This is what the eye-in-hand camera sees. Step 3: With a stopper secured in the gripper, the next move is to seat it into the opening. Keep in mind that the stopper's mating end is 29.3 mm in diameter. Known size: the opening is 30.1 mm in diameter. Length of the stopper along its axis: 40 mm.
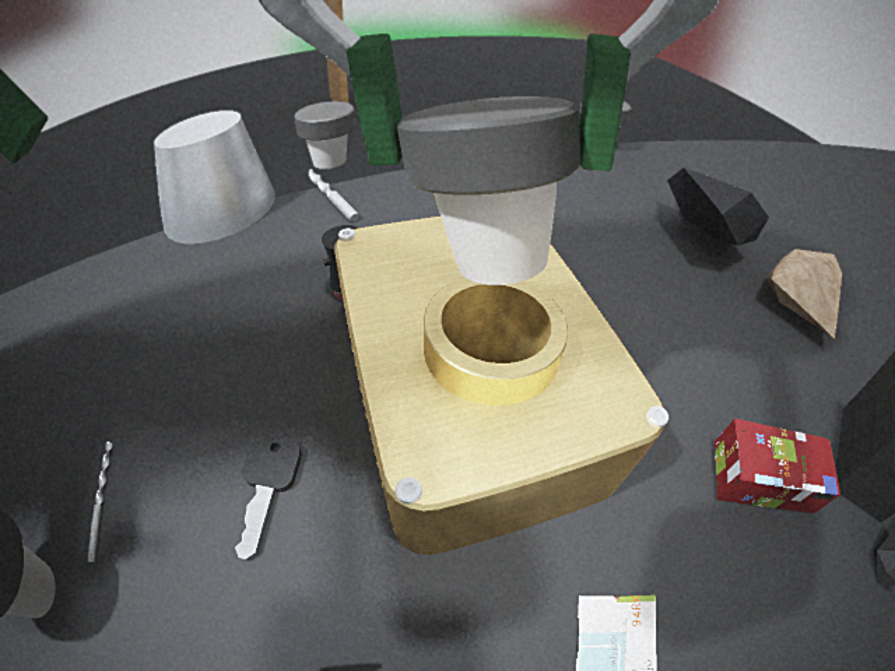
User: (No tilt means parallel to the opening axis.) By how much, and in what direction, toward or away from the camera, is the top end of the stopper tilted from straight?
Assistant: 9° away from the camera
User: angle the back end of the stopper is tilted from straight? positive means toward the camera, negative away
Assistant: -9°
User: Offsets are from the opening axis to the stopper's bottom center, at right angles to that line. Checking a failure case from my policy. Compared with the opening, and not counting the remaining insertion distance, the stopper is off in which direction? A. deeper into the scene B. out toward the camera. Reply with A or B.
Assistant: A
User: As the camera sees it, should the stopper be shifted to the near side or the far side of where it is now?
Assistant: the near side
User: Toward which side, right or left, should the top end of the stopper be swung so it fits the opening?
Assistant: right
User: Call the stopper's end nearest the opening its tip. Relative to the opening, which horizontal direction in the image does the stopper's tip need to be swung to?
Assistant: Left
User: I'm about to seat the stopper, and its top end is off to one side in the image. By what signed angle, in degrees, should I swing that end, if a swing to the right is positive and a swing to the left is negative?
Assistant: 12°
